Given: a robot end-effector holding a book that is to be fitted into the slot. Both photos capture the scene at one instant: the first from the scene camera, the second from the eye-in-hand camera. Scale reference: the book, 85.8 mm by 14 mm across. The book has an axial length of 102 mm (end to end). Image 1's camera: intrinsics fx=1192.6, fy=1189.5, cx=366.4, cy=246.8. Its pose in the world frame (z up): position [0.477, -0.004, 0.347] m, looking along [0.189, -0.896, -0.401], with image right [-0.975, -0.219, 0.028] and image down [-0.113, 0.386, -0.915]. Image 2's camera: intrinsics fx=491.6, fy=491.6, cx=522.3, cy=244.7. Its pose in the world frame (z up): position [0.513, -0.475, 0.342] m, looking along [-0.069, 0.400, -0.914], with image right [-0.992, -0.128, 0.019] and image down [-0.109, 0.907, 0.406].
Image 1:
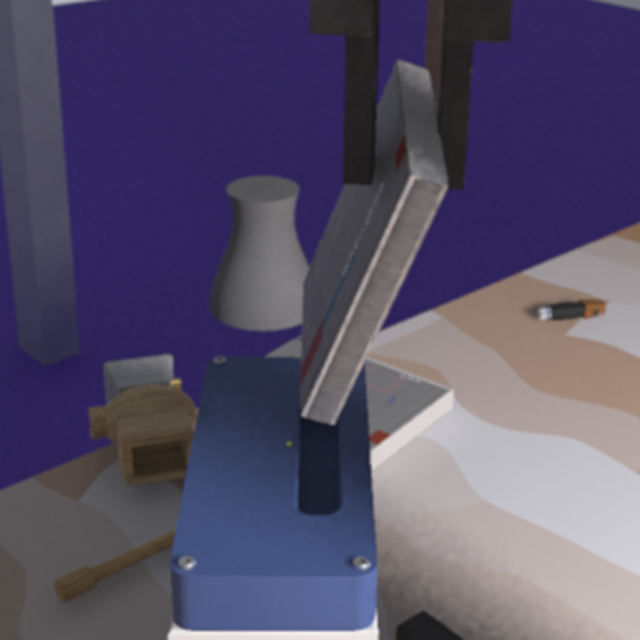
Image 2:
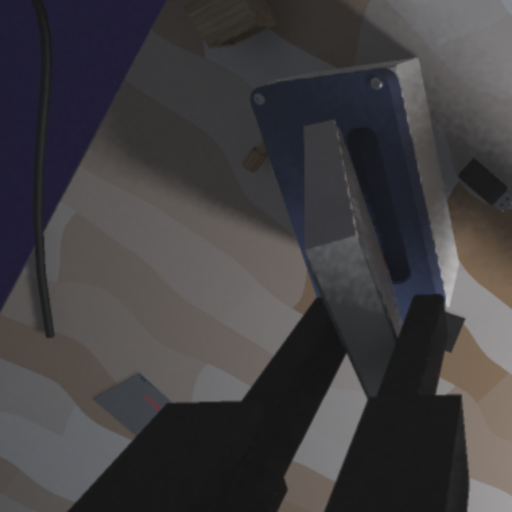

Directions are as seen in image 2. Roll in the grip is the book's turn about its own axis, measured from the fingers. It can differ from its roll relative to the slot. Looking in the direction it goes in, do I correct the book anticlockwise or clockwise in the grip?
clockwise
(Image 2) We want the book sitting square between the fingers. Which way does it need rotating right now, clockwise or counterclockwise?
It needs rotating clockwise, by 6.3°.
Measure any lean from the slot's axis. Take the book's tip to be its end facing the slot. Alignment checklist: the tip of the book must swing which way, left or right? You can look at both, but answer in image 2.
right
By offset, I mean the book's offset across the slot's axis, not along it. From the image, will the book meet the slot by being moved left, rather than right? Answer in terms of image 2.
No
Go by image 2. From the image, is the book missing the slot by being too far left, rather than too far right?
Yes
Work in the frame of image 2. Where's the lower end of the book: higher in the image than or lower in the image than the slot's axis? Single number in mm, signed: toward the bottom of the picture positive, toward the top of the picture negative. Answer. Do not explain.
-11
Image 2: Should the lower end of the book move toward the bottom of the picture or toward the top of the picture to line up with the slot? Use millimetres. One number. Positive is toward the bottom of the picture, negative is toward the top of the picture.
+11
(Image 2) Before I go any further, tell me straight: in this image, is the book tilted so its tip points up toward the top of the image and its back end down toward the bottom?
Yes
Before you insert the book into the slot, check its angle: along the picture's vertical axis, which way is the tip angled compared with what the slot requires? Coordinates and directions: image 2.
Up
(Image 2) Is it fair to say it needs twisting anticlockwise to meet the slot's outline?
No
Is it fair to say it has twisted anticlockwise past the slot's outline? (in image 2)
Yes
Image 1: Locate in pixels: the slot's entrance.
[318, 444]
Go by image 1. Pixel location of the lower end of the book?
[318, 346]
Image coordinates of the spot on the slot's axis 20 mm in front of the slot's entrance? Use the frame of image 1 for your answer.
[319, 399]
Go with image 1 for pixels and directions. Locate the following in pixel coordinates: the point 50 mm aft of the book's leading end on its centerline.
[365, 241]
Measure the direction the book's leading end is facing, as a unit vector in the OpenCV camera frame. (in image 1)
[-0.35, 0.79, 0.50]
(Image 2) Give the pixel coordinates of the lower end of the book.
[352, 214]
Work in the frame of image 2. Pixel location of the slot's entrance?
[379, 210]
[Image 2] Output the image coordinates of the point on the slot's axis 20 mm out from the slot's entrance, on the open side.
[369, 224]
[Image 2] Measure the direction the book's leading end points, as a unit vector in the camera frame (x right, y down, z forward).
[-0.36, -0.48, 0.80]
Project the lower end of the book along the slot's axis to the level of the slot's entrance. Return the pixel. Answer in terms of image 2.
[373, 190]
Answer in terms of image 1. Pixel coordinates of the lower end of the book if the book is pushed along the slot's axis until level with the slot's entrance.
[317, 428]
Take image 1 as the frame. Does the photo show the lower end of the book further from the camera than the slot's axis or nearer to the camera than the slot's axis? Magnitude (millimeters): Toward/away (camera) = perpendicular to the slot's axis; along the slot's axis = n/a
Further, 11 mm
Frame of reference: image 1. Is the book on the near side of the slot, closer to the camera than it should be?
No
